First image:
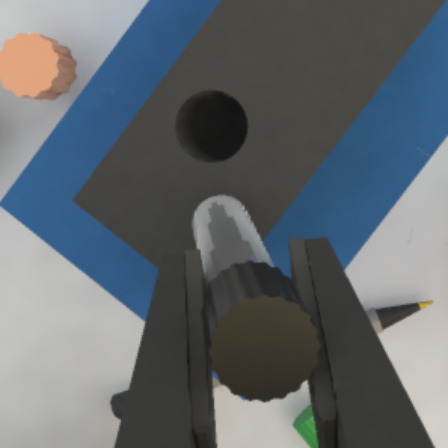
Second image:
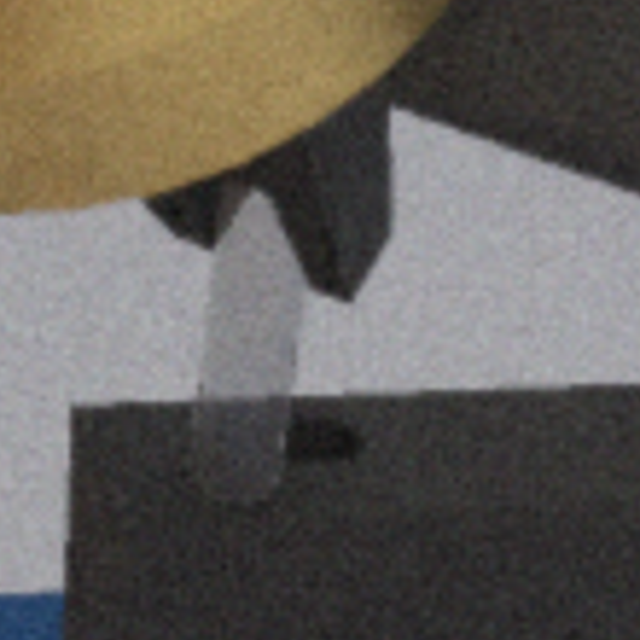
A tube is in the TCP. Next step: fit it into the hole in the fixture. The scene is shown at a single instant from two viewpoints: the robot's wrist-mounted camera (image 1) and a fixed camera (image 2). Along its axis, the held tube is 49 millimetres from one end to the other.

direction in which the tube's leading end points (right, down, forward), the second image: [-0.15, 0.75, 0.65]
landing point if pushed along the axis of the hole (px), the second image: (233, 487)
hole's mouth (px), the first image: (211, 126)
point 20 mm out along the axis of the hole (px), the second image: (327, 259)
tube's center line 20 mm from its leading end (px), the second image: (254, 316)
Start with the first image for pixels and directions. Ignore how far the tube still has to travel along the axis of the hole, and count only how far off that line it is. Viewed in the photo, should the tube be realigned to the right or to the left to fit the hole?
Left
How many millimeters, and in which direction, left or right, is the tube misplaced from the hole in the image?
1.6 mm, right
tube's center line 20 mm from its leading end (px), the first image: (234, 260)
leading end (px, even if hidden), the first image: (220, 221)
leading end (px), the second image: (233, 477)
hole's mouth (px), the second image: (312, 439)
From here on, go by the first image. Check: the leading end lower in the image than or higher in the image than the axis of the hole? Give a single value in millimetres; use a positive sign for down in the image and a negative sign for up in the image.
+15.0
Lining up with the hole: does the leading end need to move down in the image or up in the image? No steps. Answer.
up
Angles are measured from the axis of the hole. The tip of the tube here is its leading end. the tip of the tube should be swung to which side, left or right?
right
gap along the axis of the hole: 1.1 mm
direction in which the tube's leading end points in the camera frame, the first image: [-0.06, -0.13, 0.99]
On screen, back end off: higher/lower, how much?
Lower, 9°
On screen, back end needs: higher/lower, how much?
Higher, 9°
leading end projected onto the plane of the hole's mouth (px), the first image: (221, 221)
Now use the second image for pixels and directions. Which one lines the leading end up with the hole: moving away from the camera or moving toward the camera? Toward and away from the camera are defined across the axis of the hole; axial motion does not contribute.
away
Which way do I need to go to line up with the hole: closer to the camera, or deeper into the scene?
Deeper into the scene.
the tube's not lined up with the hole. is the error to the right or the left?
to the left
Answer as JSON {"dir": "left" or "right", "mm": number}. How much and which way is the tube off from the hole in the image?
{"dir": "left", "mm": 7.7}
